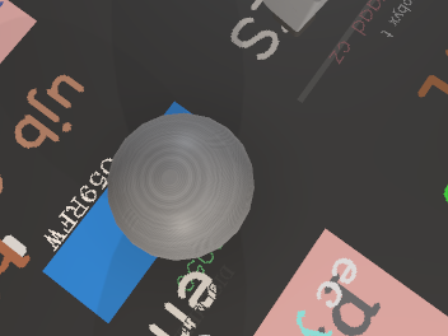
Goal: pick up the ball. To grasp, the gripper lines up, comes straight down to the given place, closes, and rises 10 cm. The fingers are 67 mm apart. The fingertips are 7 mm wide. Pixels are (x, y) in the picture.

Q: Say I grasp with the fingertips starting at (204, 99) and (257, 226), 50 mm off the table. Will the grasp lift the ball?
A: No
